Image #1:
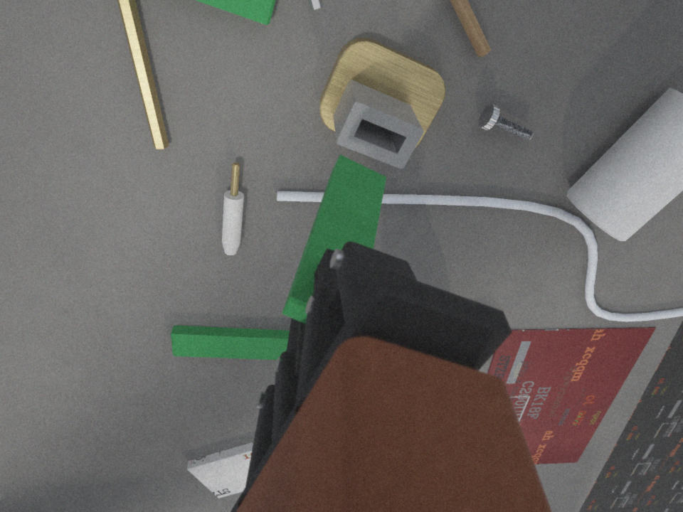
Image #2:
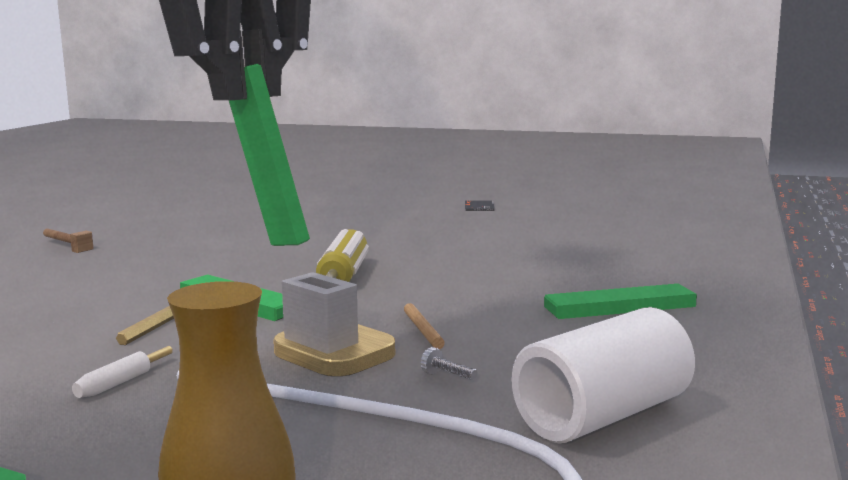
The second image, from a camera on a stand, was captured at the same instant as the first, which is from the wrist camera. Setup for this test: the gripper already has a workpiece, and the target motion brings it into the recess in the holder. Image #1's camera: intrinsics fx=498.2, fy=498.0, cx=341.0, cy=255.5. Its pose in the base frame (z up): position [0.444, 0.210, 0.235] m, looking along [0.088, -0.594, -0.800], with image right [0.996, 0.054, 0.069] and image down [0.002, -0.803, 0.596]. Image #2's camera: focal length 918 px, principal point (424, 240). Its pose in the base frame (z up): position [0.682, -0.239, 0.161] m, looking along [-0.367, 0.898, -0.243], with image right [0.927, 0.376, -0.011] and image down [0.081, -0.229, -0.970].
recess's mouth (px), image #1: (380, 136)
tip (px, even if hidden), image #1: (359, 171)
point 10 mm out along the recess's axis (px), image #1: (383, 146)
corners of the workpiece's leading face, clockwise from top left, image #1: (341, 156), (383, 176), (377, 187), (336, 167)
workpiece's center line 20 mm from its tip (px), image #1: (352, 199)
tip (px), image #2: (290, 243)
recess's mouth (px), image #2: (318, 282)
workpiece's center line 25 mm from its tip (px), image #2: (275, 192)
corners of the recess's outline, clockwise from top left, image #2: (297, 280), (311, 276), (340, 285), (326, 289)
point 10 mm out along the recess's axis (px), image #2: (318, 262)
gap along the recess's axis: 19.8 mm
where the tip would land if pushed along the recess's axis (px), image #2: (292, 284)
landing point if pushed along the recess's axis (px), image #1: (355, 150)

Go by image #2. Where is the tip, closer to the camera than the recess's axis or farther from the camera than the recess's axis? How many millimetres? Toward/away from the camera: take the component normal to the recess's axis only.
0.6 mm closer

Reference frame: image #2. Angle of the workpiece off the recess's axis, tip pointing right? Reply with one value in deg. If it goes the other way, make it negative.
+13

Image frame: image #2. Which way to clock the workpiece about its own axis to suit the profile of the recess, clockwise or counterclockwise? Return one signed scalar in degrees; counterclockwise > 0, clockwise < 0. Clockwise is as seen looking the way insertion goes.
0

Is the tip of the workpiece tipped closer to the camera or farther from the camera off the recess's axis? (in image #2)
closer

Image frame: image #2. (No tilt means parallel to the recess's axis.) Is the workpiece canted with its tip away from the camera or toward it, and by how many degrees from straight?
Tip toward the camera, 3°
